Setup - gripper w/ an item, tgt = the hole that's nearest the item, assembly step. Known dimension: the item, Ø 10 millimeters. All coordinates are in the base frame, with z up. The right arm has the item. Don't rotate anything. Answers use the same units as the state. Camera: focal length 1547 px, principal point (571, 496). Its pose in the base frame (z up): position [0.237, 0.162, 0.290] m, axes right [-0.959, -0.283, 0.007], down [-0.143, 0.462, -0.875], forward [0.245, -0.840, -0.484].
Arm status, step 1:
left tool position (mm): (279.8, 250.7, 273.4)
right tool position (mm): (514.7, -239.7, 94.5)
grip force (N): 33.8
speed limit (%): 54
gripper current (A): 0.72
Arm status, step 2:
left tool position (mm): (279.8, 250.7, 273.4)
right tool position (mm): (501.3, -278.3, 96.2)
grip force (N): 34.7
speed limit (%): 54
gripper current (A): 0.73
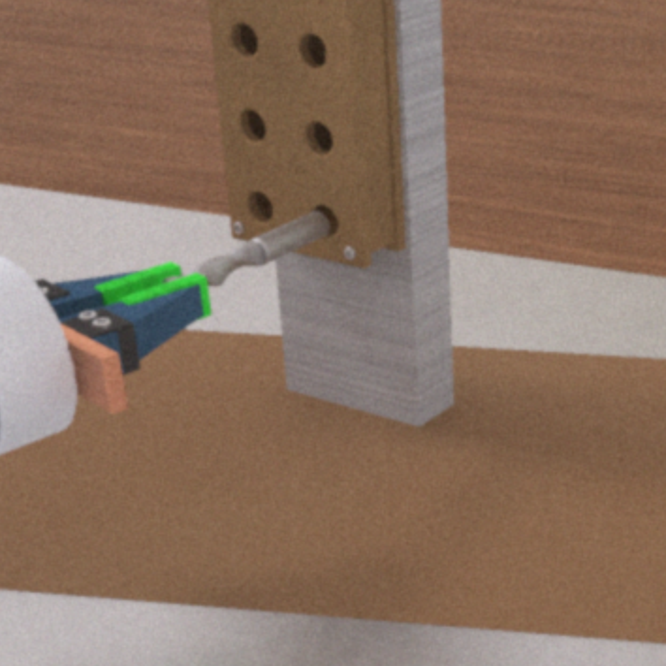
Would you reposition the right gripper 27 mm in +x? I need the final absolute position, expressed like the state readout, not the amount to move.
(528.3, -278.3, 96.2)
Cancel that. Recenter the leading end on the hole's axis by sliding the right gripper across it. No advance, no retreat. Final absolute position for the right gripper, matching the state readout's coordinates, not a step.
(501.3, -278.3, 95.9)
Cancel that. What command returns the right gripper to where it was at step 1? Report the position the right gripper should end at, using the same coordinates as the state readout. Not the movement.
(514.7, -239.7, 94.5)
